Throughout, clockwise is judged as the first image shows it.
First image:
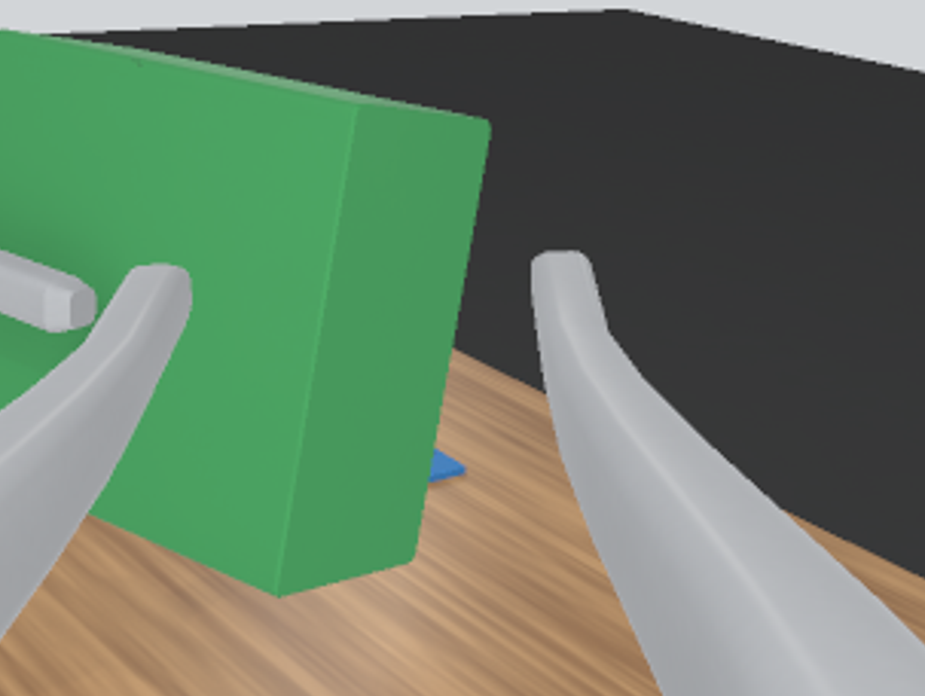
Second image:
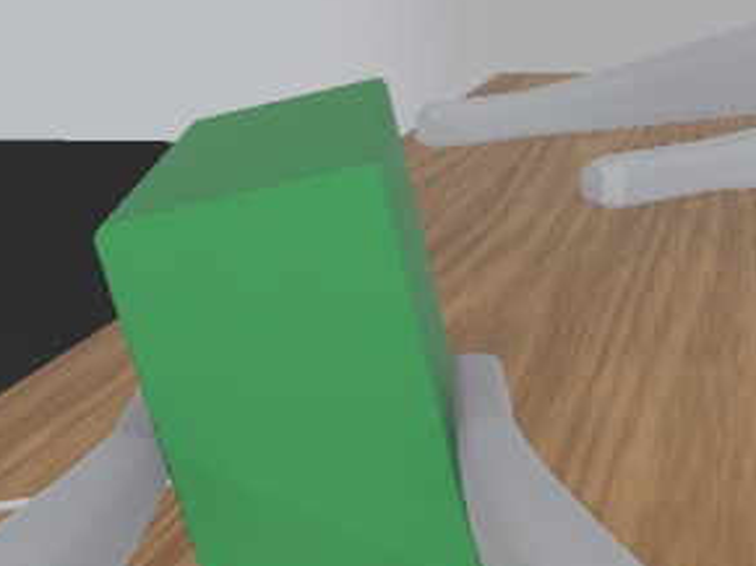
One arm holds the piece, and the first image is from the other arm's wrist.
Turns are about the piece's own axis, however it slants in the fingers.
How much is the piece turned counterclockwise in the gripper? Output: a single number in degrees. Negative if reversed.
-11.3

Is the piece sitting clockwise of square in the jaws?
yes
